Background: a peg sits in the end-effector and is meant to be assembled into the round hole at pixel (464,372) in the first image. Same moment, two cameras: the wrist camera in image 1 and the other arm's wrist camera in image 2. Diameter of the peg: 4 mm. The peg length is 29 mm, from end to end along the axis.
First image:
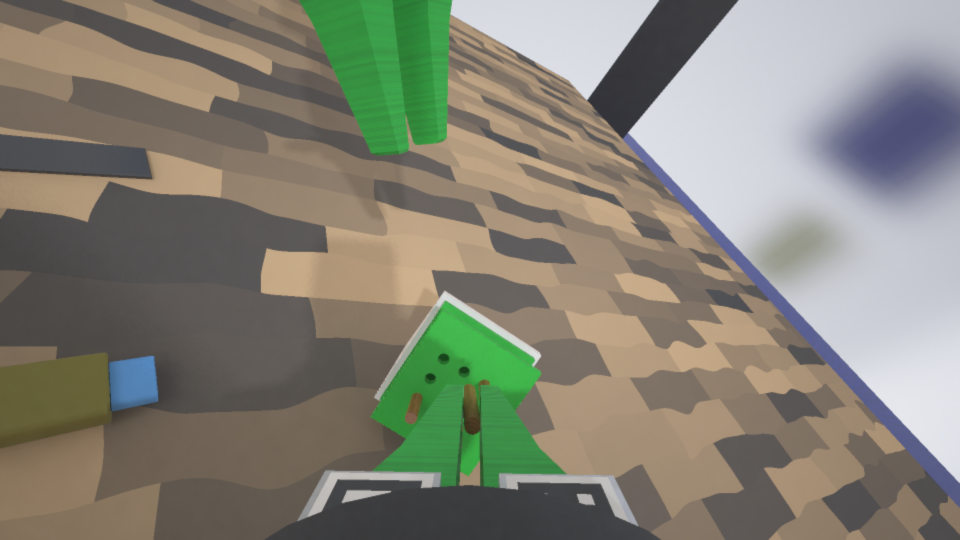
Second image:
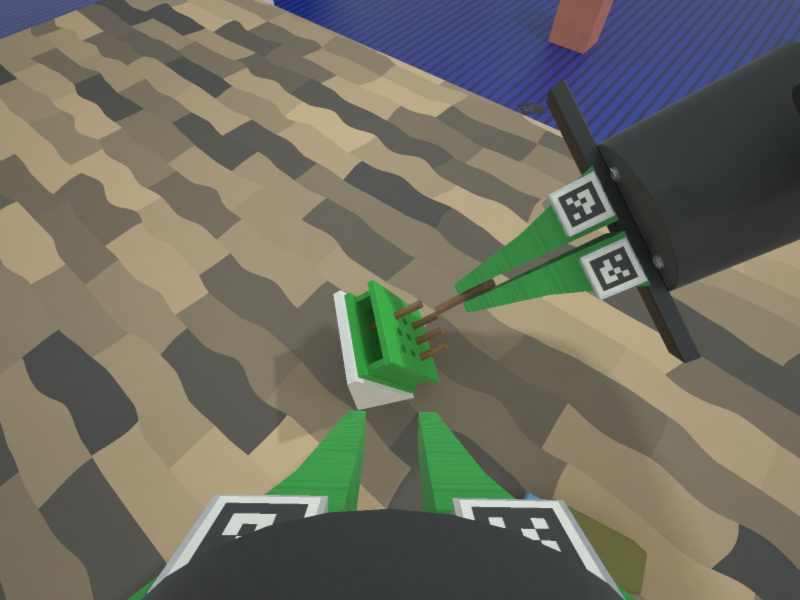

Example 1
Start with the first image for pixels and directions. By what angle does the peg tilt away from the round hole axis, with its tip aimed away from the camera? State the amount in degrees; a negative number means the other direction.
+9

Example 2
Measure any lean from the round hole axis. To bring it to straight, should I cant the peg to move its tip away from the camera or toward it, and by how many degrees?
Tip toward the camera, 9°

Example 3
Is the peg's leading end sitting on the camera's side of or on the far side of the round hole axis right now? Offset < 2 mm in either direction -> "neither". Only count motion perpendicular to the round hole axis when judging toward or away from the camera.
Camera's side

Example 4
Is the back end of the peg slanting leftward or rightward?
It slants rightward.

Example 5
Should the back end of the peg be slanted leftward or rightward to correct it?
It should be slanted leftward.
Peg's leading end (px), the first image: (468, 390)
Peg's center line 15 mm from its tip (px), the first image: (470, 406)
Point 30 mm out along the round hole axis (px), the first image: (462, 411)
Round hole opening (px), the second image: (399, 331)
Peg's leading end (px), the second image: (436, 310)
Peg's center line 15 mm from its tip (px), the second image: (464, 296)
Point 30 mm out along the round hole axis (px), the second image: (454, 305)
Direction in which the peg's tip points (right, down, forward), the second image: [-0.76, 0.43, 0.49]
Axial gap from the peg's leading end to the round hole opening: 22.4 mm
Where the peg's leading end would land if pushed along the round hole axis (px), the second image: (396, 330)
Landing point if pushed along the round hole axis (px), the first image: (469, 364)

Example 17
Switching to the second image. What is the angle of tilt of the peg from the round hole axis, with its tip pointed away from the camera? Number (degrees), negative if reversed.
+9
